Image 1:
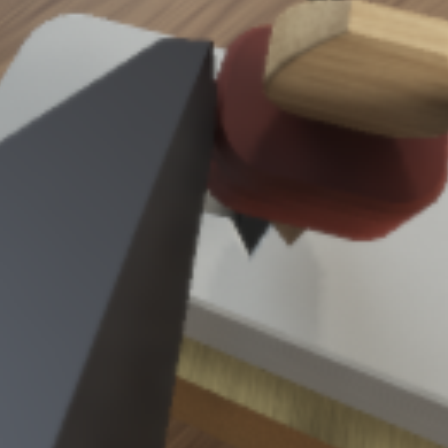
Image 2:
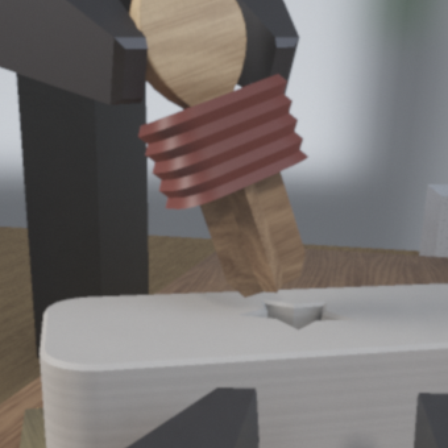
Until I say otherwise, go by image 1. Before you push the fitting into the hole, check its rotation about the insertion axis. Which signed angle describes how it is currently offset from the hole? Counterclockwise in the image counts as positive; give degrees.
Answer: +11°
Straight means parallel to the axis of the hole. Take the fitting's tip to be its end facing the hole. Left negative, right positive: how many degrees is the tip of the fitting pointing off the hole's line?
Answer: -15°
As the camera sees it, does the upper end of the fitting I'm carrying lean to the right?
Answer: Yes
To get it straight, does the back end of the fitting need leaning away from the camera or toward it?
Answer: Away from the camera
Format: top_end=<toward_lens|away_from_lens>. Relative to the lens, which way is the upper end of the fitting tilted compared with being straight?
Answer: top_end=toward_lens
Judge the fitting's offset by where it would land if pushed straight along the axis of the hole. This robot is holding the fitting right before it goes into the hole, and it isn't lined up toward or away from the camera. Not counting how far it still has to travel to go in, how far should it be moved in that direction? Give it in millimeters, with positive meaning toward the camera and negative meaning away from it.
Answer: -4.8 mm
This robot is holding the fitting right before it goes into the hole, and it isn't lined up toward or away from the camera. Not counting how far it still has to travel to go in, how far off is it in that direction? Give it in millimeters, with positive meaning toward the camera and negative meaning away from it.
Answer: +4.8 mm
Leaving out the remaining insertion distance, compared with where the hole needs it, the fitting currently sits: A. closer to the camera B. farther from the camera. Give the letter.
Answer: A
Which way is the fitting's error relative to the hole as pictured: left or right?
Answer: Right
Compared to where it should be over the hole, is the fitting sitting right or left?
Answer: right
